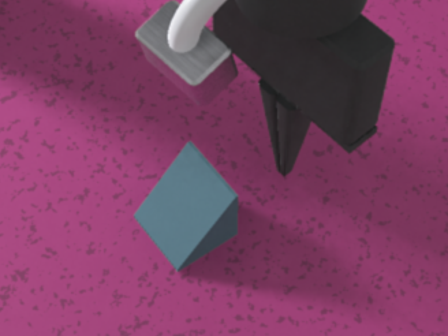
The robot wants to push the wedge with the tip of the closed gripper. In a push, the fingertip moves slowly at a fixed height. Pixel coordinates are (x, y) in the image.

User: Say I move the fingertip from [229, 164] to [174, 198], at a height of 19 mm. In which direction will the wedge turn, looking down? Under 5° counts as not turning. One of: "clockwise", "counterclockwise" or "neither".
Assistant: counterclockwise
